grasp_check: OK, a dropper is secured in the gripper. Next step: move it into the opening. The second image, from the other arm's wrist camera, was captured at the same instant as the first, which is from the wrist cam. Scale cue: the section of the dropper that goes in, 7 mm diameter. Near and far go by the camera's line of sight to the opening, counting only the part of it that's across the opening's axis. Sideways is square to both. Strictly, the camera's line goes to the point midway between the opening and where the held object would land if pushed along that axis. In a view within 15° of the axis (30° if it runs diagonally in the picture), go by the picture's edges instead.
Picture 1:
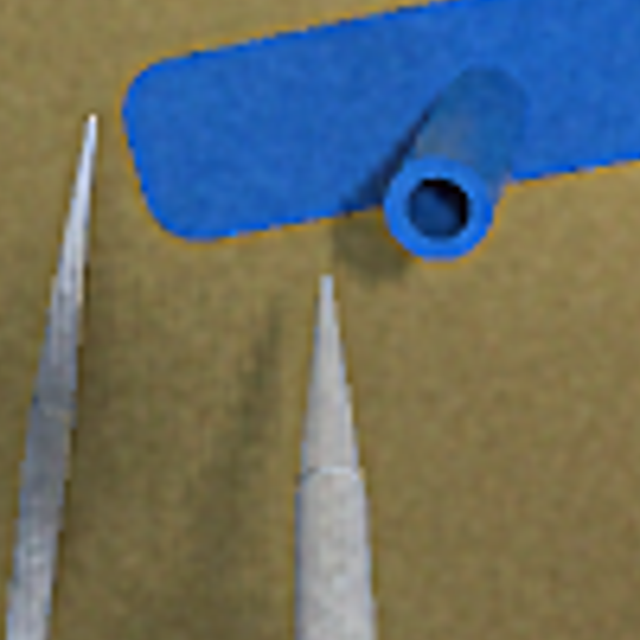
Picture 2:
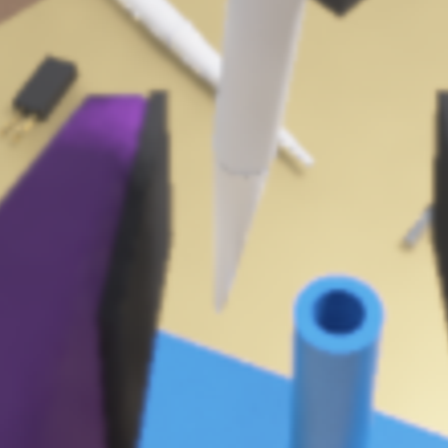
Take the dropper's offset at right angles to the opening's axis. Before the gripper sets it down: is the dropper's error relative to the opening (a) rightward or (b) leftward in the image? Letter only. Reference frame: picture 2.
b
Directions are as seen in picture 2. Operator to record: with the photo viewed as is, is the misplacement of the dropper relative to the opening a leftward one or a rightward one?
Leftward
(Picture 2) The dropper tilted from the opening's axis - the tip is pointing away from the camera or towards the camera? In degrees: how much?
Away, 13 degrees
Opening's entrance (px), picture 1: (438, 209)
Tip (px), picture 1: (325, 281)
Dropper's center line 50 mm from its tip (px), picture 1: (330, 500)
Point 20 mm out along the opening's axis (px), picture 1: (414, 260)
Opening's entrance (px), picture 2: (338, 312)
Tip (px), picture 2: (219, 309)
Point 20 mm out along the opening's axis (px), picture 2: (345, 227)
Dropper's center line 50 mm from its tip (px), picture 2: (244, 145)
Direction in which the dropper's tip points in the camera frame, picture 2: [-0.10, 0.56, 0.82]
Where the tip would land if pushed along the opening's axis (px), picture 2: (219, 310)
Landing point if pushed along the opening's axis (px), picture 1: (326, 280)
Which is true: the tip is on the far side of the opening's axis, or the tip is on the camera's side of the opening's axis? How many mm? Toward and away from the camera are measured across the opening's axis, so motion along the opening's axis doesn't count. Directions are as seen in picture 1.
Far side, 15.5 mm
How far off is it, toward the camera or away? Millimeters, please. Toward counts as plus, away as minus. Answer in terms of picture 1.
-15.5 mm
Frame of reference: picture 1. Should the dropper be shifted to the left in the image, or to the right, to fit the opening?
It should be shifted to the right.
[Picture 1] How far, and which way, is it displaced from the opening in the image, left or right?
8.2 mm left
